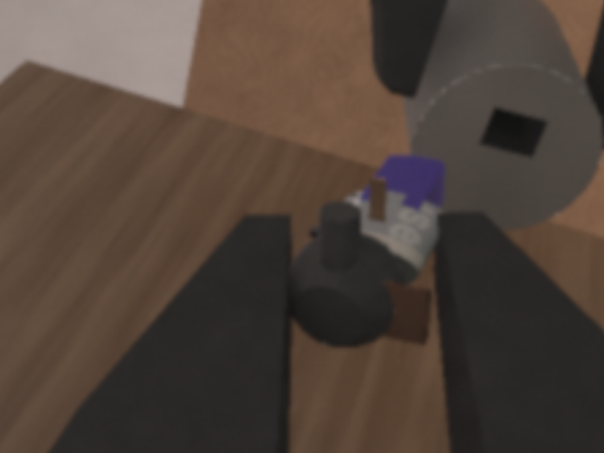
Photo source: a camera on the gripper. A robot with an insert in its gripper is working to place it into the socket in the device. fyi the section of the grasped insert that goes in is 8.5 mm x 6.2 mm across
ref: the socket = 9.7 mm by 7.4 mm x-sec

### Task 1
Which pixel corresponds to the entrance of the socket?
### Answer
(513, 132)
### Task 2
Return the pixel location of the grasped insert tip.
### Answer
(423, 167)
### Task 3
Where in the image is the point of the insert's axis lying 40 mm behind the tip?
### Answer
(332, 310)
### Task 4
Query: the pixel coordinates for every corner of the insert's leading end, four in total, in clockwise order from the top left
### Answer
(409, 154), (438, 159), (437, 179), (408, 174)
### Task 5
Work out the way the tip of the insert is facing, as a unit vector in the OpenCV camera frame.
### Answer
[0.36, -0.42, 0.83]
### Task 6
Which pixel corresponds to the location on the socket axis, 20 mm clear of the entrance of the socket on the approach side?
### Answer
(532, 200)
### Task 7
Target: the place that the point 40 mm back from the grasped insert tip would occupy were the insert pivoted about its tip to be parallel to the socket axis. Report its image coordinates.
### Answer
(447, 341)
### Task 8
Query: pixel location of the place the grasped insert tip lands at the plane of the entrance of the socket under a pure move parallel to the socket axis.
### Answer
(415, 115)
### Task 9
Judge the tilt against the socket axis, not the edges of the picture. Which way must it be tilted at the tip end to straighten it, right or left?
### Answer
left
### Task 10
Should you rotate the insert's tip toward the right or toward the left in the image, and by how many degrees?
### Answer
Toward the left, 19°
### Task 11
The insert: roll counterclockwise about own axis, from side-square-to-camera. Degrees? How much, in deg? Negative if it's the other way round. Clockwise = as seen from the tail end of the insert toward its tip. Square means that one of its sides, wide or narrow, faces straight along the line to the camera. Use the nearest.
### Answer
26
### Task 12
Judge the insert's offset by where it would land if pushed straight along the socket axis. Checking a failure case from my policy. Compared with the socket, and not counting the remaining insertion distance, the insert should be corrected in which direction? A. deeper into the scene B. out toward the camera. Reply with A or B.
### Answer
A
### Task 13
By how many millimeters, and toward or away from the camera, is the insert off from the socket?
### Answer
7.2 mm toward the camera.
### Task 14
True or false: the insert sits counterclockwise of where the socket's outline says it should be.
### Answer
True.
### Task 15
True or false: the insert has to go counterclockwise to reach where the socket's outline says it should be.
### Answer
False.
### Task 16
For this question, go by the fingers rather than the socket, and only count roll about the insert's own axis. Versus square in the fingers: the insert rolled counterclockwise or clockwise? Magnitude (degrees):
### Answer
clockwise, 1°
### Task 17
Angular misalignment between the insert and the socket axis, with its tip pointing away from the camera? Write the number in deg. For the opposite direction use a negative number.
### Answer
10
